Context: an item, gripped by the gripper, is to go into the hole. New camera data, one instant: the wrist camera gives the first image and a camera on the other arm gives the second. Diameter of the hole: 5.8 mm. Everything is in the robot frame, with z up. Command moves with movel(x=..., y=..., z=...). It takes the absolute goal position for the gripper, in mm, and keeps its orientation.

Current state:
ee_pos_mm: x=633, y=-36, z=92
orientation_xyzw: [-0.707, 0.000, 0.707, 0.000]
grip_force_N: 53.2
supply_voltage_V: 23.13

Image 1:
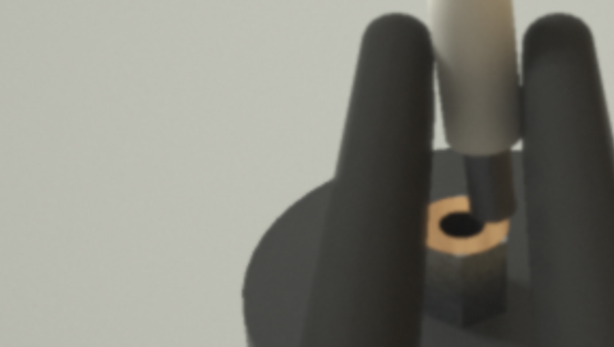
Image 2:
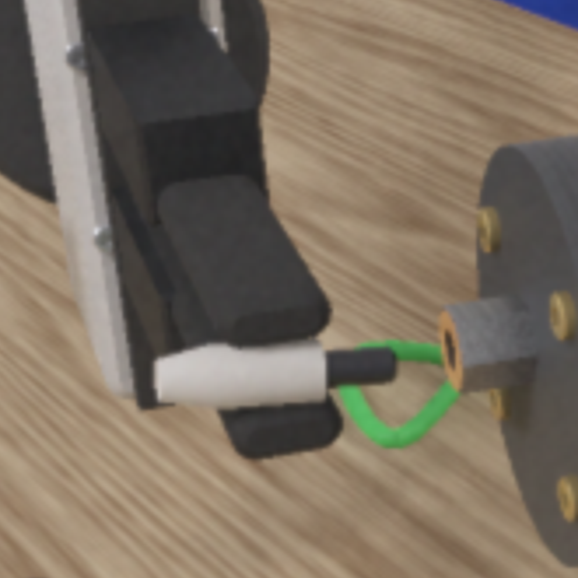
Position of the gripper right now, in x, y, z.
x=633, y=-36, z=92
